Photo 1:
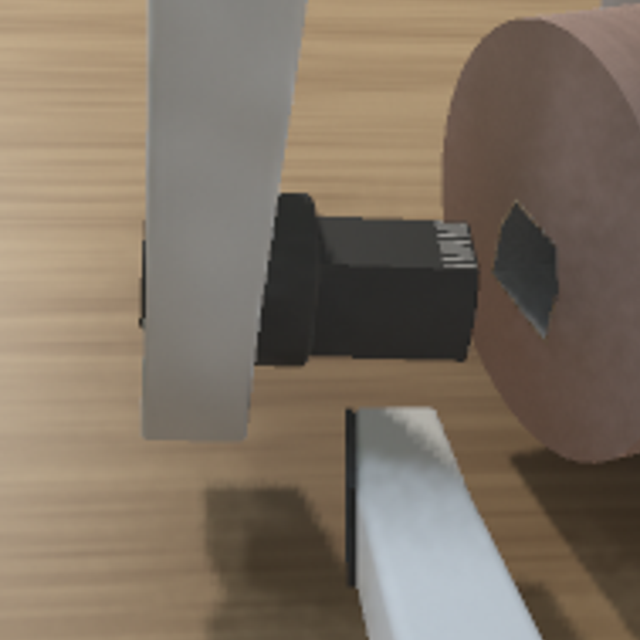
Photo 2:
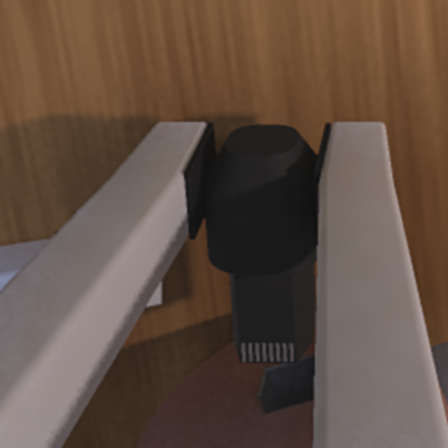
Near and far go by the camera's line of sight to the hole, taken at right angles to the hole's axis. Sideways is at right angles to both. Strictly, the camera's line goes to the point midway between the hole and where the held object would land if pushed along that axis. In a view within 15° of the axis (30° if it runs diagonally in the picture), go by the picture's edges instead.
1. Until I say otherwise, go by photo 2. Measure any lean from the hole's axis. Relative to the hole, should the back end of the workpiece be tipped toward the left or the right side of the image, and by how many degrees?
Toward the left side, 17 degrees

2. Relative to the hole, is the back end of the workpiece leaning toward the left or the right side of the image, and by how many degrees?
Toward the right side, 17 degrees

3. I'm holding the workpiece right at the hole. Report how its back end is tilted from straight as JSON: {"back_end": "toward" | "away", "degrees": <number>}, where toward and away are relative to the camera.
{"back_end": "toward", "degrees": 8}

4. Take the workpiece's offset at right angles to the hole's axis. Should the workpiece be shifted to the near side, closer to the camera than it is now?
Yes
